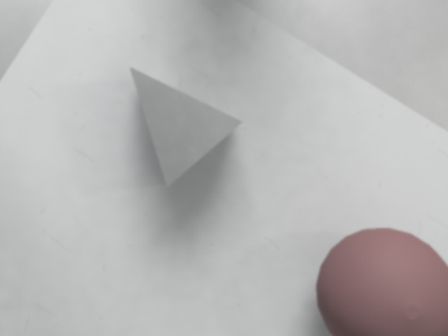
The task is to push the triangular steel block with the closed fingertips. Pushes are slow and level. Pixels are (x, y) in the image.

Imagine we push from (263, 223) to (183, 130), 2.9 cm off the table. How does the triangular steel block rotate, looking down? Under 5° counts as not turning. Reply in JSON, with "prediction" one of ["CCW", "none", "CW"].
{"prediction": "none"}
